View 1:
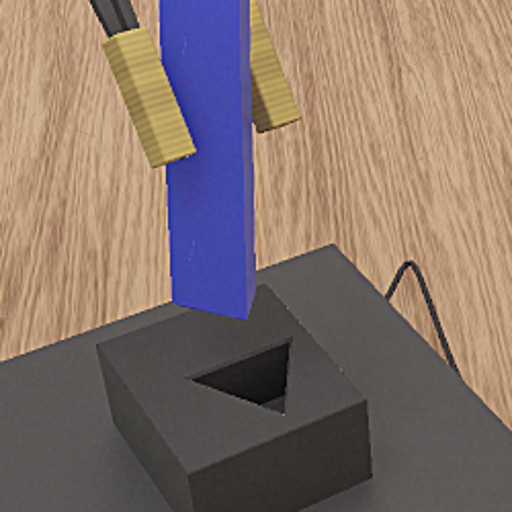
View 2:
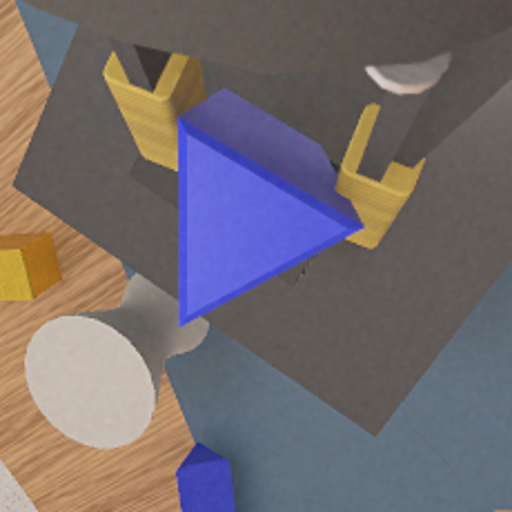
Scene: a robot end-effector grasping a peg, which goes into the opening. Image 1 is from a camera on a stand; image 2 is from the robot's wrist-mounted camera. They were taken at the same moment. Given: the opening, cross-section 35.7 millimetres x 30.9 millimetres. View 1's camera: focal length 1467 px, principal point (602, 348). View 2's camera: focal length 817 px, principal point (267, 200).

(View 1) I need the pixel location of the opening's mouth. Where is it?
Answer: (254, 375)

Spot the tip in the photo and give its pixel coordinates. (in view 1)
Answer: (225, 307)

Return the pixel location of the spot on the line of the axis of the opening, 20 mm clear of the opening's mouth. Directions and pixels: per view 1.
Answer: (248, 329)

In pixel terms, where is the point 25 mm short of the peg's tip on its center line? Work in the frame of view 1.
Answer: (223, 232)

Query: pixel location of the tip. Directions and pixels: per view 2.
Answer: (256, 143)

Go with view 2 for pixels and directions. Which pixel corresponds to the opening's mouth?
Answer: (269, 163)

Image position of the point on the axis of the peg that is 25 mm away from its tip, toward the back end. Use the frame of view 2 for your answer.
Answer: (254, 155)

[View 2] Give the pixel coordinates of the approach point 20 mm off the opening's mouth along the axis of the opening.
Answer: (245, 182)

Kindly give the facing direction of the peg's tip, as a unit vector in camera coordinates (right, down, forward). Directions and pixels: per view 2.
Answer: [0.01, -0.17, 0.98]

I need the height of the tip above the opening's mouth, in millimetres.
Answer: 21.8 mm

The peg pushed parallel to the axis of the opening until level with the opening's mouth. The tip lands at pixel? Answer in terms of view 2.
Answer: (282, 126)

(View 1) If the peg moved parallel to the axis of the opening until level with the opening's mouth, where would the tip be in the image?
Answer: (232, 358)

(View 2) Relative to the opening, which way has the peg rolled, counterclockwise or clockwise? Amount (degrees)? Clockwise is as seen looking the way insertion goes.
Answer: clockwise, 0.5 degrees

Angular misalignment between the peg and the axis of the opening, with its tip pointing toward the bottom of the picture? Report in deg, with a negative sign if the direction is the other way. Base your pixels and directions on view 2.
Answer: 7.6

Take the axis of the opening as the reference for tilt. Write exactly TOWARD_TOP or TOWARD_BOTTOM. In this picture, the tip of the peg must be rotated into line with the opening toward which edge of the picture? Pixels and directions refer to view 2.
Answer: TOWARD_TOP

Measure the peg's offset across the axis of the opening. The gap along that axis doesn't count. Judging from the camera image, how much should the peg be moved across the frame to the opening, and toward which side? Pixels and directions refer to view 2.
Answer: 3.8 mm toward the left

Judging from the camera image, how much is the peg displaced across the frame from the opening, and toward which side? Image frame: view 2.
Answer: 3.8 mm toward the right

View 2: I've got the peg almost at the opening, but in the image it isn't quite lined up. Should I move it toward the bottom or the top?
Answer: bottom

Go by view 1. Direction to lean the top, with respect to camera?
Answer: Toward the camera.
